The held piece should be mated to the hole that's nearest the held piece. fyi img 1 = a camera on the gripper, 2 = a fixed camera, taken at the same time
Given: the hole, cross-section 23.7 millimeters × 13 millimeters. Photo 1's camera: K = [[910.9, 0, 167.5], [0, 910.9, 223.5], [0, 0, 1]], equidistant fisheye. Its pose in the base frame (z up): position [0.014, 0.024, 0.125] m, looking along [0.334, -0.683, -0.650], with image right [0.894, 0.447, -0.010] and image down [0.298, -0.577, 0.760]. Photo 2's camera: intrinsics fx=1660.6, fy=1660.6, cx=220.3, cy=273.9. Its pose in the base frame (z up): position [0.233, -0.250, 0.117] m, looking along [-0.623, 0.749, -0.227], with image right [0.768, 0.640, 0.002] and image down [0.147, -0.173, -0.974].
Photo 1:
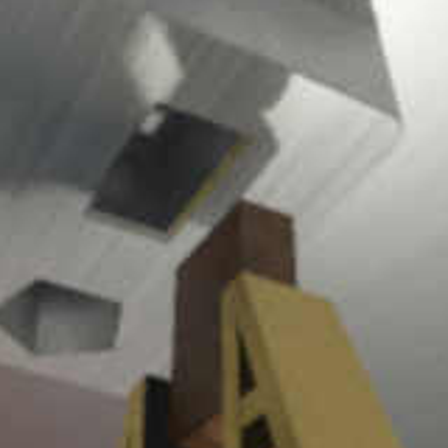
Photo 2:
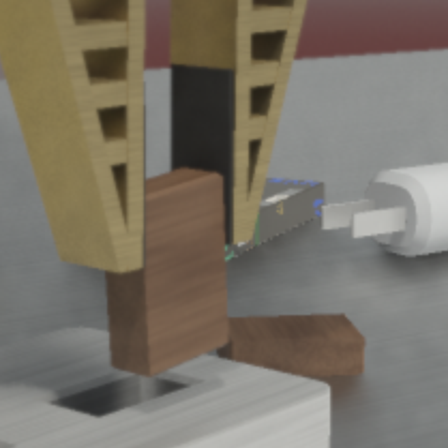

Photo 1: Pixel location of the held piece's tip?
(232, 239)
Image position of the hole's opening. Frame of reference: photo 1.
(162, 178)
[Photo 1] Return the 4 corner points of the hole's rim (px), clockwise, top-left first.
(158, 107), (244, 139), (166, 238), (87, 213)
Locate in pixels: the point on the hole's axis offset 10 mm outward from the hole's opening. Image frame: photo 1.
(161, 232)
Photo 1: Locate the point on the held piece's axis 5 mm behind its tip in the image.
(232, 269)
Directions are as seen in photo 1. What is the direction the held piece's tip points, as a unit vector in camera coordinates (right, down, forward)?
[0.03, -0.80, 0.59]
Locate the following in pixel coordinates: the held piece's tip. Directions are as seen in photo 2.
(170, 357)
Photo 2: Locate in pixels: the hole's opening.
(120, 389)
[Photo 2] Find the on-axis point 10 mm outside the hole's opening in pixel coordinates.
(119, 330)
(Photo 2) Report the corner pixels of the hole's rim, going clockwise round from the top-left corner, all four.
(40, 398), (139, 366), (197, 381), (98, 414)
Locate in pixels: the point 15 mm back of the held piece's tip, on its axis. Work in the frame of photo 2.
(166, 266)
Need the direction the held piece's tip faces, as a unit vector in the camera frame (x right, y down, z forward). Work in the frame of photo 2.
[0.04, 0.96, 0.29]
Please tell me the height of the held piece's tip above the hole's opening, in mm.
7.4
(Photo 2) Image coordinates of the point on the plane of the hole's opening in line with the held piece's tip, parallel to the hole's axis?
(171, 402)
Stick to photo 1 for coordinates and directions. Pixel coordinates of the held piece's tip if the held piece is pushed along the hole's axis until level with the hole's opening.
(230, 200)
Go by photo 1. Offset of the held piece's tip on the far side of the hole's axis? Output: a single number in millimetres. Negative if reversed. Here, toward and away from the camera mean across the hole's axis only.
+4.9
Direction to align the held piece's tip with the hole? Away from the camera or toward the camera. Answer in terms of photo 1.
Toward
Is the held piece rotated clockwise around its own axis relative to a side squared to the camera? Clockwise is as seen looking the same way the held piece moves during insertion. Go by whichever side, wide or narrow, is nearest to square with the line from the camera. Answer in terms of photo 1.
Yes
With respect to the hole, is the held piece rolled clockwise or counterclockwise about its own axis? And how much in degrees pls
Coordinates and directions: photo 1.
0°
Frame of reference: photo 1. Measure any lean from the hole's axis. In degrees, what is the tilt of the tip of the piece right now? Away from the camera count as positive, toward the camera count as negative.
-4°
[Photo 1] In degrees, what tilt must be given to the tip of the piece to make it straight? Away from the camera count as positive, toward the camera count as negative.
+4°
